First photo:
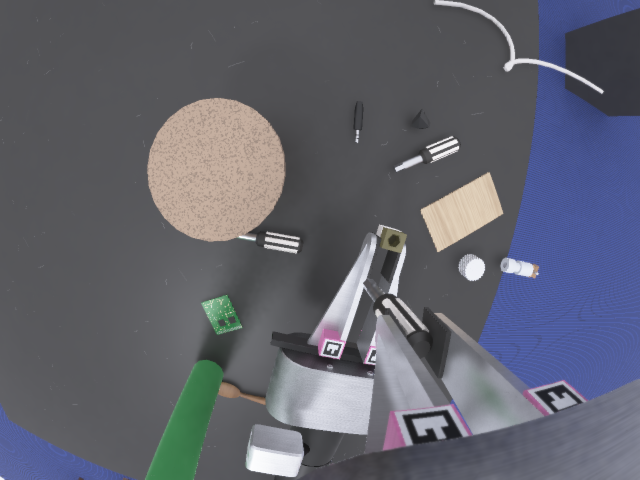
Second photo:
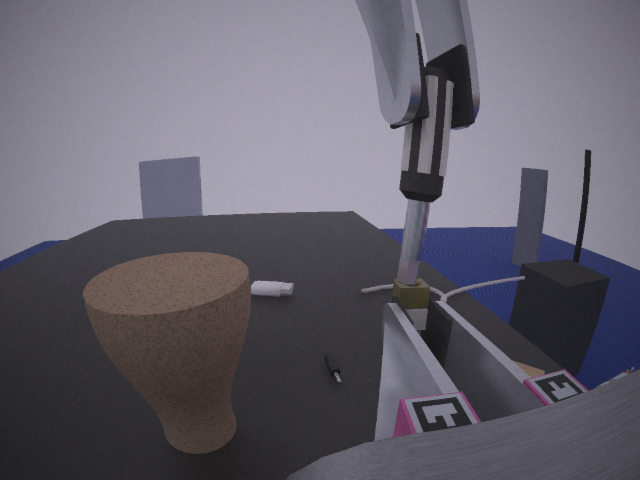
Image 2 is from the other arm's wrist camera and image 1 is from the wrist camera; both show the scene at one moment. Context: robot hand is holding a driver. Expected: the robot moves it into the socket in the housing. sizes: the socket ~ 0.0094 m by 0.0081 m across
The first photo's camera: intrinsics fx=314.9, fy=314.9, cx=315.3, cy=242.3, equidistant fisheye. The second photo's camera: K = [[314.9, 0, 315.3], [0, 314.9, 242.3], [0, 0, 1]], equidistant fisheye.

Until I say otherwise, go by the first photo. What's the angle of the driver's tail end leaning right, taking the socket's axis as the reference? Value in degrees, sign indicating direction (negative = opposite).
+5

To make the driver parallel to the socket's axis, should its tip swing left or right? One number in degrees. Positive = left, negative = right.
-5

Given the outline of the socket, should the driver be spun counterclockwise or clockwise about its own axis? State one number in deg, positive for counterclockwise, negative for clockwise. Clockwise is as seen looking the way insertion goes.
-5

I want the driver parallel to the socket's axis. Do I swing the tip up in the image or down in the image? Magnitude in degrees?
down, 3°

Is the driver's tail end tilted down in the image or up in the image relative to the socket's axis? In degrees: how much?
down, 3°

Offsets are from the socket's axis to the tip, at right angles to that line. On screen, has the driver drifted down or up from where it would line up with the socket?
Down

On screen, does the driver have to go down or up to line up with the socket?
Up

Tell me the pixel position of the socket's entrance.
[394, 241]

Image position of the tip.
[368, 283]

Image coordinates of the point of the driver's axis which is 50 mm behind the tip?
[395, 317]

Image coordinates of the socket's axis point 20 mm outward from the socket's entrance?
[403, 247]

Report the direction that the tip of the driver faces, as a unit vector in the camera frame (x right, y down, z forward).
[-0.14, -0.26, 0.96]

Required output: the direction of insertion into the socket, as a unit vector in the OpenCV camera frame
[-0.06, -0.20, 0.98]

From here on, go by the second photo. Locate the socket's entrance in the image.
[411, 283]

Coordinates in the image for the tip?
[406, 282]

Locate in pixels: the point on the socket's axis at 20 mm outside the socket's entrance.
[414, 243]

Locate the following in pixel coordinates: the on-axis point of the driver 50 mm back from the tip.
[425, 152]

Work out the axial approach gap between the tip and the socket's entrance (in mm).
11 mm

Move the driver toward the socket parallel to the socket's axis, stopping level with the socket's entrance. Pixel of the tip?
[403, 308]

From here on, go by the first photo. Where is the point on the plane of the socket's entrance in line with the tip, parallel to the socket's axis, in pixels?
[365, 278]

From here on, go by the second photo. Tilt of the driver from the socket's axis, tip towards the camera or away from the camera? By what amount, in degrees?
0°
